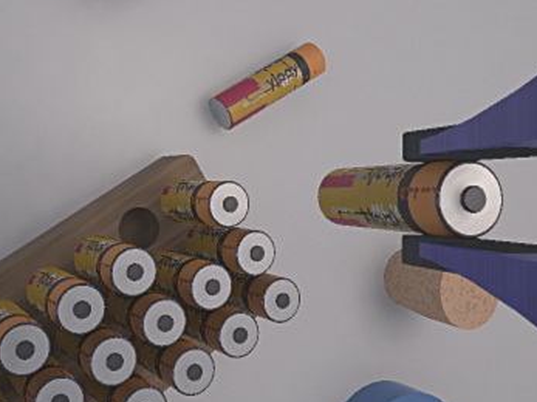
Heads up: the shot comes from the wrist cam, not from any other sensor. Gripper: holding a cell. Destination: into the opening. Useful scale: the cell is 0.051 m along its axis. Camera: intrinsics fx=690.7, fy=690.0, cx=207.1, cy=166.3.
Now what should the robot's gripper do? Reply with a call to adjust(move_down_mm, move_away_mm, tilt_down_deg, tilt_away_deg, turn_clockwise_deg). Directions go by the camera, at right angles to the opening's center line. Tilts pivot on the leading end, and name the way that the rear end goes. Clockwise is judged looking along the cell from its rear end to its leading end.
adjust(15.3, -21.7, 0, 10, 0)

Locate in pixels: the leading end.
[343, 196]

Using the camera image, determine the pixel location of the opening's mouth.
[139, 228]

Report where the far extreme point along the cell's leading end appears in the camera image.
[368, 199]

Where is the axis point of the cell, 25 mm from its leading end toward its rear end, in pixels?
[396, 197]

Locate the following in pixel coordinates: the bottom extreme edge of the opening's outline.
[136, 250]

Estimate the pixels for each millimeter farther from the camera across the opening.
2.7

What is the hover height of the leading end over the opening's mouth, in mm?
82.6

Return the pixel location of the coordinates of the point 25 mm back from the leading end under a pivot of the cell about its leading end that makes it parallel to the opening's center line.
[414, 199]

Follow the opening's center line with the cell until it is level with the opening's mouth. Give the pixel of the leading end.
[200, 191]

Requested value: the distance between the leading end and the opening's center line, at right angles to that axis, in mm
26.6
